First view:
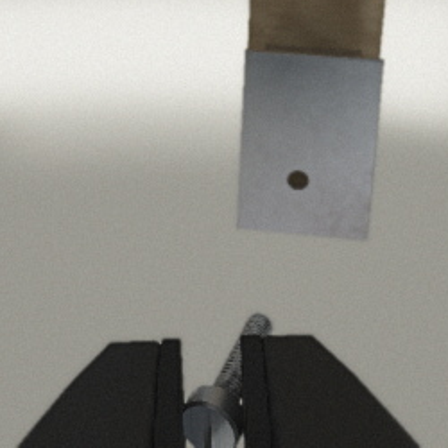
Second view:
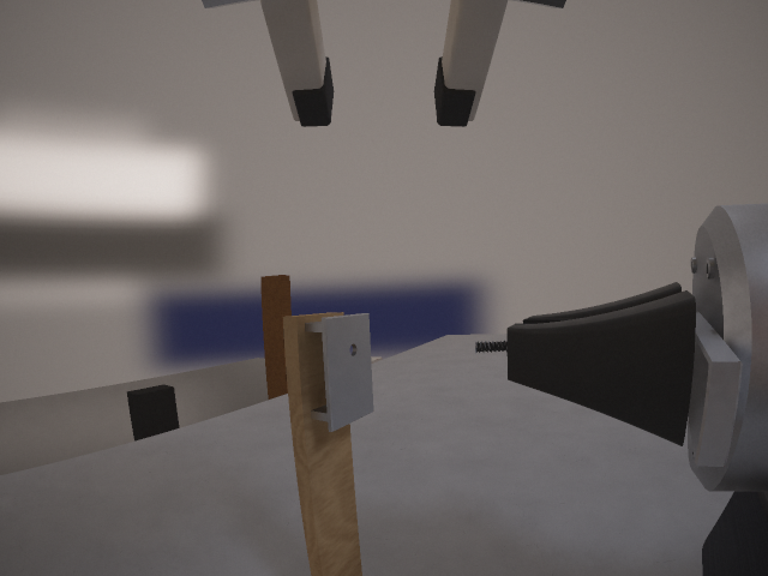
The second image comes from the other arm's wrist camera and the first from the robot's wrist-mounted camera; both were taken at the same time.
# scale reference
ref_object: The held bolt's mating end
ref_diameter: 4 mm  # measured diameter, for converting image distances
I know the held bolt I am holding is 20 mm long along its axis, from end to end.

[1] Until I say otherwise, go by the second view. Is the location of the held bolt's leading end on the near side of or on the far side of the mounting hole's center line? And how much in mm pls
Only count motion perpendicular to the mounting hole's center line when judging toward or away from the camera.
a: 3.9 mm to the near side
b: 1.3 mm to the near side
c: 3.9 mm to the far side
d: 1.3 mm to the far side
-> c
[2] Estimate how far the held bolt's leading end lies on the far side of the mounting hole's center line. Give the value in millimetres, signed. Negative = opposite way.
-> 3.9
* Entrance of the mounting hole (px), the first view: (298, 180)
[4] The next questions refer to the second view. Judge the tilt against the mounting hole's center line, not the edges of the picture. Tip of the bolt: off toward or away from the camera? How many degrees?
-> Toward, 14°
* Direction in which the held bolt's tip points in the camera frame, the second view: [-0.96, 0.06, 0.28]
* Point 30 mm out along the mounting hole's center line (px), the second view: (433, 352)
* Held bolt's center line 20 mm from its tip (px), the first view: (208, 429)
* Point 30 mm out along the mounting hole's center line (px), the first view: (293, 269)
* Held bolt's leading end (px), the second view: (475, 347)
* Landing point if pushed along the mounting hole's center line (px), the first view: (276, 184)
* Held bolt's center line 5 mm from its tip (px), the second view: (491, 346)
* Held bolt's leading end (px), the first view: (260, 324)
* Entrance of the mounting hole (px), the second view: (353, 350)
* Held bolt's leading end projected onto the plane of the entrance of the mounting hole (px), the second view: (359, 345)
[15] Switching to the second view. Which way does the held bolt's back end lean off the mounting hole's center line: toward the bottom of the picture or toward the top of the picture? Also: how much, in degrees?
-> Up, 3°
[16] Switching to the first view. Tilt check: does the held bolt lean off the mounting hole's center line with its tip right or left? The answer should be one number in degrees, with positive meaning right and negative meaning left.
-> 14
